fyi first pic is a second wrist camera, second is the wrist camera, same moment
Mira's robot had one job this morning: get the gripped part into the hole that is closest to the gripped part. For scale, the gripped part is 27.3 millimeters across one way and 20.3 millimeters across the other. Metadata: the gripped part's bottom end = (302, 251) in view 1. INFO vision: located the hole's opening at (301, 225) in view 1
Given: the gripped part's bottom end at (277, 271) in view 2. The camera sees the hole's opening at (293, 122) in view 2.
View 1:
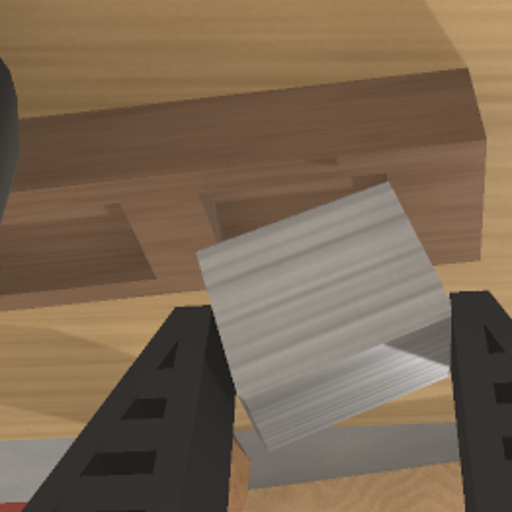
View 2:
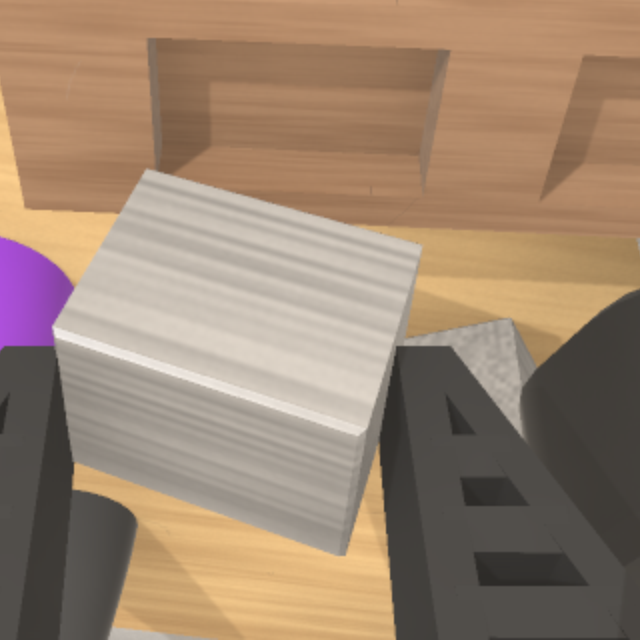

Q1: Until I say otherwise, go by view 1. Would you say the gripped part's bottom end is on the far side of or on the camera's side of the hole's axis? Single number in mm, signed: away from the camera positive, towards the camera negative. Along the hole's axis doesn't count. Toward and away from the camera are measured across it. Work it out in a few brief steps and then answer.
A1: View 1: leading end at (302, 251), hole at (301, 225)
View 2: leading end at (277, 271), hole at (293, 122)
Let g be the gap along the axis, d the offset away from view 1's camera, and s the offset to the right in view 1
s ≈ -0.1 mm
In view 1 it looks 3.6 mm out along the axis: 0.81 g + 0.59 d = 3.6
In view 2 it looks 15.0 mm out along the axis: 0.73 g - 0.68 d - 0.09 s = 15.0
Solving: g = 11.5 mm, d = -9.7 mm
=> -9.7
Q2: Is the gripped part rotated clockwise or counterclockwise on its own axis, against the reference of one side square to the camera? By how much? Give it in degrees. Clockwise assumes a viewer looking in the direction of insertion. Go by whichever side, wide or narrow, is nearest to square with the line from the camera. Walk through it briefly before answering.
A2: Across its leading end, its midline runs from (214, 283) to (386, 219)
Square to the camera, that would run from (216, 287) to (385, 216)
So it's rolled about 4° clockwise
=> Clockwise, 4°
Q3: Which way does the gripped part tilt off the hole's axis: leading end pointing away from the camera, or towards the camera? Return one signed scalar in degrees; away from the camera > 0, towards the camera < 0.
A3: -2
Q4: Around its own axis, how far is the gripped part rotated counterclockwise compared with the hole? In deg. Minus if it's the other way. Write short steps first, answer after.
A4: Across its leading end, its midline runs from (214, 283) to (386, 219)
Matched to the hole, that would run from (214, 283) to (386, 219)
So it's rolled about 0°
=> 0
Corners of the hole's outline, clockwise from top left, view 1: (199, 193), (386, 173), (393, 253), (227, 271)
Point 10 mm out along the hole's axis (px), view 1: (303, 278)
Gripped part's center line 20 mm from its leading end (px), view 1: (353, 379)
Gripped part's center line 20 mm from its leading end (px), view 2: (205, 439)
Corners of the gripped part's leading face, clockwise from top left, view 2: (154, 170), (417, 243), (394, 368), (158, 295)
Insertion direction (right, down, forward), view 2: [0.06, -0.69, 0.72]
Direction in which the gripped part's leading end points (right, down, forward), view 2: [0.35, -0.60, 0.72]
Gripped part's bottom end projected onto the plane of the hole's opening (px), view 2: (279, 183)
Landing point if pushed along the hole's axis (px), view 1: (299, 188)
